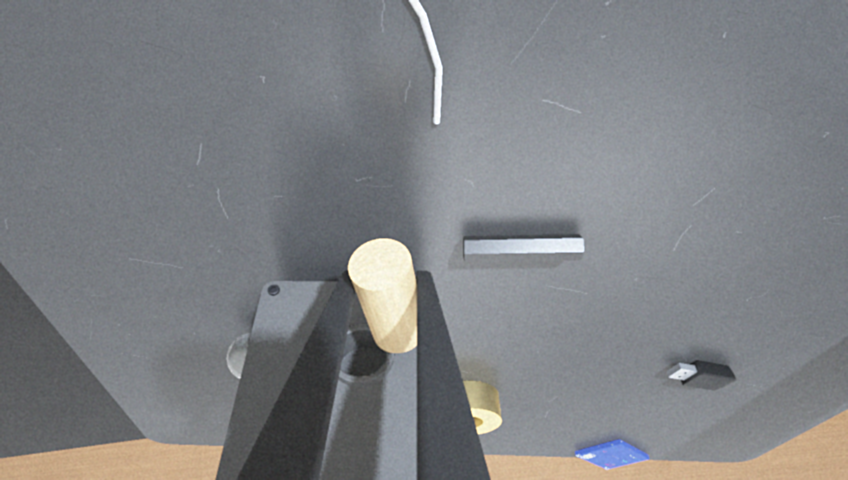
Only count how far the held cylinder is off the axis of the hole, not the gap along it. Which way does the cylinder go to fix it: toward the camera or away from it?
Away from the camera, 2.4 mm.
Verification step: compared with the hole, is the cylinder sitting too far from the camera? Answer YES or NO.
NO
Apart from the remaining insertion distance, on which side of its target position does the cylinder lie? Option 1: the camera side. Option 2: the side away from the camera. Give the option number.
1
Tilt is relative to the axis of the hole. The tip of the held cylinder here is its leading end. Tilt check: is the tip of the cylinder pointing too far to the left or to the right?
right
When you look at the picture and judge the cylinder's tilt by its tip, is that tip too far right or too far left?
The tip is too far right.
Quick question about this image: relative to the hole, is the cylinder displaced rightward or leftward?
It's displaced rightward.
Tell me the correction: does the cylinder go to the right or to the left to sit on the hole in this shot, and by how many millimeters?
To the left, 15.4 millimeters
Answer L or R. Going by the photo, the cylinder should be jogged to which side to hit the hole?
L
